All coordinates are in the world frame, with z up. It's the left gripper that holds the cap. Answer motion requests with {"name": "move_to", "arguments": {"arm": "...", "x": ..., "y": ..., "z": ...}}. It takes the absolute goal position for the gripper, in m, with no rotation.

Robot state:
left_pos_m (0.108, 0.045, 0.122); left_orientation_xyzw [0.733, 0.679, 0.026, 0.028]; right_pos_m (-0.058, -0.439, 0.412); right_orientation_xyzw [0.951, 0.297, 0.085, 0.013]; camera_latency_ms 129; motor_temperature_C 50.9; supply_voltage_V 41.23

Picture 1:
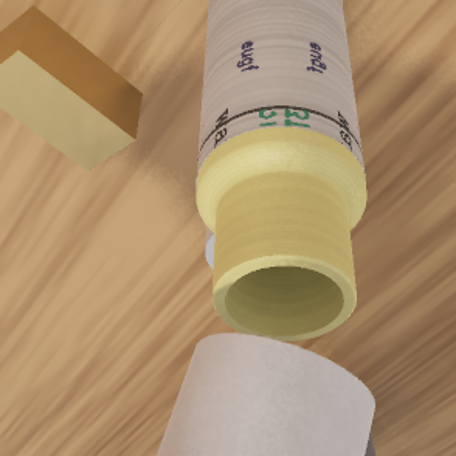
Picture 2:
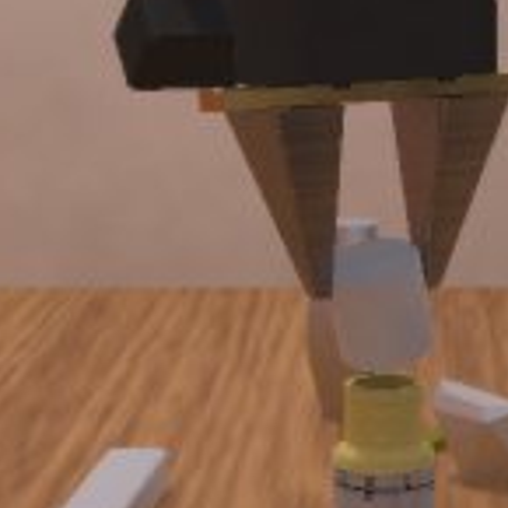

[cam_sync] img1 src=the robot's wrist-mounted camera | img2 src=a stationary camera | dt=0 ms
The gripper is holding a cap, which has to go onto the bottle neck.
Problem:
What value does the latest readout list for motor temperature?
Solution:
50.9 C

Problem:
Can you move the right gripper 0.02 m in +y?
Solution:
{"name": "move_to", "arguments": {"arm": "right", "x": -0.058, "y": -0.419, "z": 0.412}}

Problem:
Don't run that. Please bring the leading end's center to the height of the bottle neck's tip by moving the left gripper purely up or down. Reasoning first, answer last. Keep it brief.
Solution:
Now at (0.108, 0.045, 0.122)
Move by (0.000, 0.000, -0.011)
x: 0.108 + 0.000 = 0.108
y: 0.045 + 0.000 = 0.045
z: 0.122 - 0.011 = 0.111
Final answer: {"name": "move_to", "arguments": {"arm": "left", "x": 0.108, "y": 0.045, "z": 0.111}}
